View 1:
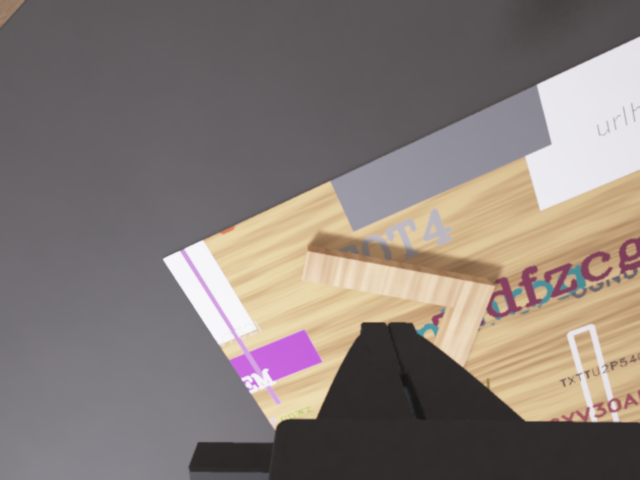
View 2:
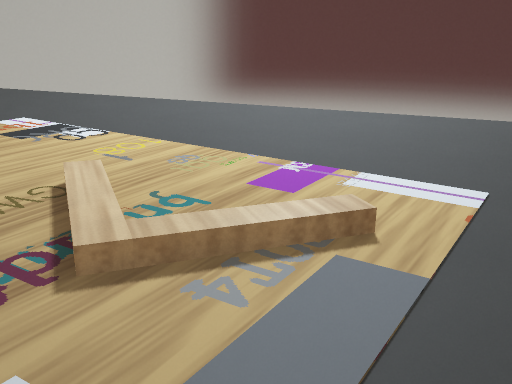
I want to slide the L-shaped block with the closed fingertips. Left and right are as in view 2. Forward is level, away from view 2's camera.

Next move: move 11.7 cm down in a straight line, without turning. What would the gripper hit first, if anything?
The table
